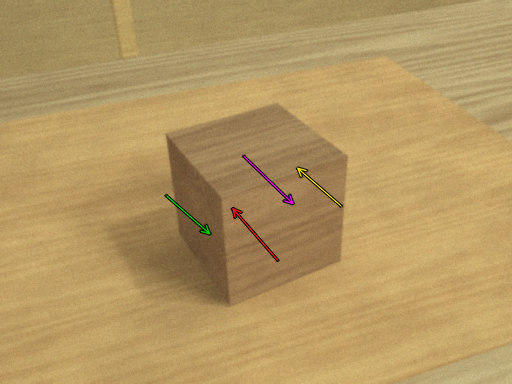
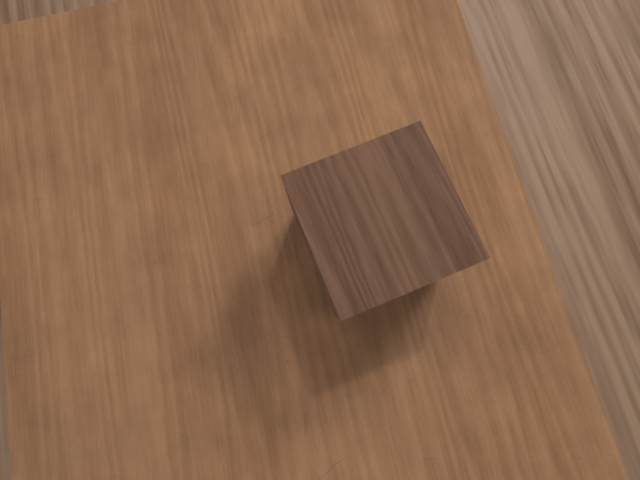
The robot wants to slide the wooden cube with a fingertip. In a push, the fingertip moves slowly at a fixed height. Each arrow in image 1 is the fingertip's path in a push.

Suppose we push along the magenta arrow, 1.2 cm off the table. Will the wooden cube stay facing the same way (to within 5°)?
No
